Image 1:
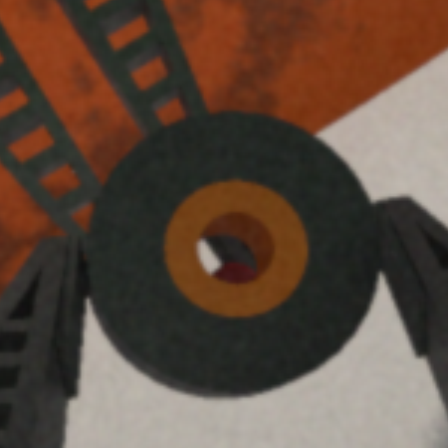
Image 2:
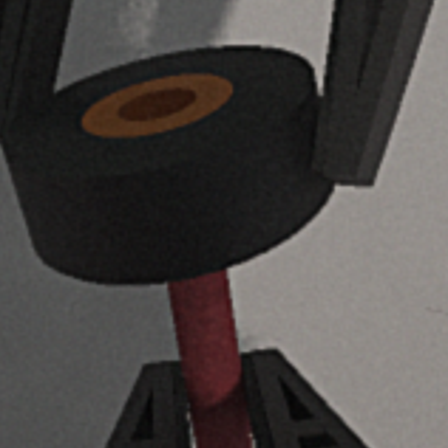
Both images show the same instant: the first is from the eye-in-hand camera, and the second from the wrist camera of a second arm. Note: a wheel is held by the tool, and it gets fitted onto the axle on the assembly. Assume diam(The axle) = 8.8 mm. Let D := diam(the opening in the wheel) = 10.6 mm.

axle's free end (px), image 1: x=234, y=289
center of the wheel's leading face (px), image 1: x=222, y=267
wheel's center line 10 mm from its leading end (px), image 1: x=231, y=255
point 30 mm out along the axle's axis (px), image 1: x=242, y=257
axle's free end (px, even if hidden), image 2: x=186, y=208
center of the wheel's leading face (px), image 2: x=184, y=207
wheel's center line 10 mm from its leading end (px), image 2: x=166, y=141
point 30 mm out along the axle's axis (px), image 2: x=155, y=5
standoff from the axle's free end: 2.2 mm
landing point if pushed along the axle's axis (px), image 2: x=186, y=221
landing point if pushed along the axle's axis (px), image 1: x=222, y=269

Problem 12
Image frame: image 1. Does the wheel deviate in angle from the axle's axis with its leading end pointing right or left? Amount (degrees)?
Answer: 6° left

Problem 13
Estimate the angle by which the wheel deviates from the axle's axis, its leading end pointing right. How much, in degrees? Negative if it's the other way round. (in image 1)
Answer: -6

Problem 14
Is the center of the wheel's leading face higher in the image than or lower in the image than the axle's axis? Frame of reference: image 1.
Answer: higher

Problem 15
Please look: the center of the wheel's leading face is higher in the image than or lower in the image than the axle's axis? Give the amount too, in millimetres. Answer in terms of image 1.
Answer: 3.3 mm higher

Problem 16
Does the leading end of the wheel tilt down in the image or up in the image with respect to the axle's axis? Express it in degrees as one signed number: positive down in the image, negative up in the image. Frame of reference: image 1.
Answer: 1

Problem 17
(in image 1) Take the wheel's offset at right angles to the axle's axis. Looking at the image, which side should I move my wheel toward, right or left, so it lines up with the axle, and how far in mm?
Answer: Right, 1.8 mm

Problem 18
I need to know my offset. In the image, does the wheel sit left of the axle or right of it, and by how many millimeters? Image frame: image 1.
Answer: Left of it, 1.8 mm

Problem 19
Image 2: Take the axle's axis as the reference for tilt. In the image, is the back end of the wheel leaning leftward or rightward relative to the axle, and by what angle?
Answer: Leftward, 5°

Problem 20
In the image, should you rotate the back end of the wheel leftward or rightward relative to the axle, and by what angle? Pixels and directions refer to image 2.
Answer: Rightward, 5°
